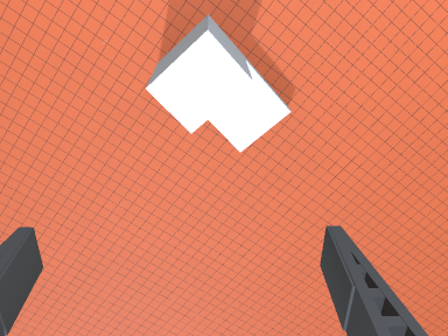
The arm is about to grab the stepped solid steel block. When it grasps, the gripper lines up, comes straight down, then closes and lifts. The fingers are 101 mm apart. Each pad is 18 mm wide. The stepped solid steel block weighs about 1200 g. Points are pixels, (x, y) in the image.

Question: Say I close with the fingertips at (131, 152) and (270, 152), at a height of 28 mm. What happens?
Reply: The fingers miss it, and close on air.
